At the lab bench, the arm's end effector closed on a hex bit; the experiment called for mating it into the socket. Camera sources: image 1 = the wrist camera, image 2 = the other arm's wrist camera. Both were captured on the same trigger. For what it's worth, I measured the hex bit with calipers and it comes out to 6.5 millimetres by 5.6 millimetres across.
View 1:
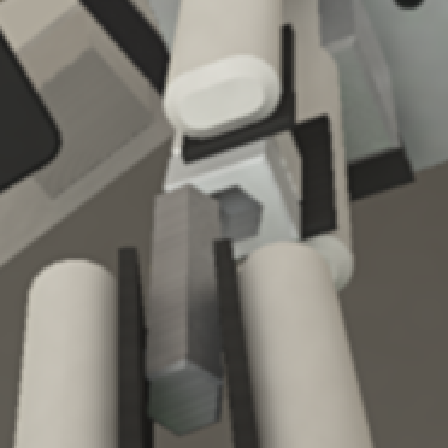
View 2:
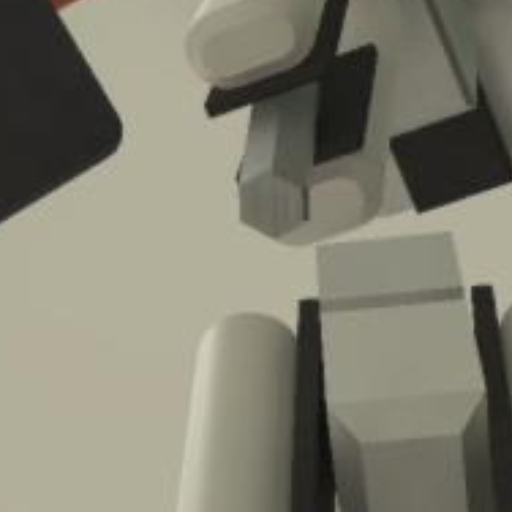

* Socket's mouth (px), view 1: (231, 215)
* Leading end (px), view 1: (186, 214)
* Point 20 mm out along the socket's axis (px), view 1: (221, 304)
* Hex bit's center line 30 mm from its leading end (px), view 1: (183, 390)
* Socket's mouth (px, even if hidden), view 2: (389, 301)
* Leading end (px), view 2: (273, 205)
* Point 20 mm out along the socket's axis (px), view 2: (373, 185)
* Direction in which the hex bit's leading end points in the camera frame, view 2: [-0.09, 0.34, -0.94]
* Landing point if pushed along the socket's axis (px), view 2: (276, 309)
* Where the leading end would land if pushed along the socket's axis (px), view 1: (198, 143)

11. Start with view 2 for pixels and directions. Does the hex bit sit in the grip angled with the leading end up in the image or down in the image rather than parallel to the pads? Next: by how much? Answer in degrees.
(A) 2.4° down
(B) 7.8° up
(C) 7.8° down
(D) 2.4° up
A

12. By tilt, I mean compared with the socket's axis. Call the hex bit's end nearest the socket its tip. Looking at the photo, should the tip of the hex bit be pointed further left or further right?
It should be pointed further right.

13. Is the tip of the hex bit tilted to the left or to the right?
The tip is tilted to the left.

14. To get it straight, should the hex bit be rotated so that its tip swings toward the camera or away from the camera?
Away from the camera

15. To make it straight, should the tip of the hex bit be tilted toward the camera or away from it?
The tip should be tilted 2.5° away from the camera.

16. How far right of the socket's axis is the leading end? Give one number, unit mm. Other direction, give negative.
-8

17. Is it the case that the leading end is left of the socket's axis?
Yes

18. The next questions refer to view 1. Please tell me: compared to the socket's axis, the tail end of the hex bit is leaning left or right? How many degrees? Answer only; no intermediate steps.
Right, 3.7°

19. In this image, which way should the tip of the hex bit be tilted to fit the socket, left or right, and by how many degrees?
Right, 3.7 degrees

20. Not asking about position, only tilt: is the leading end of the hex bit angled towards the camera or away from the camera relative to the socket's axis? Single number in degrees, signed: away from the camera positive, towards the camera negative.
-1.5
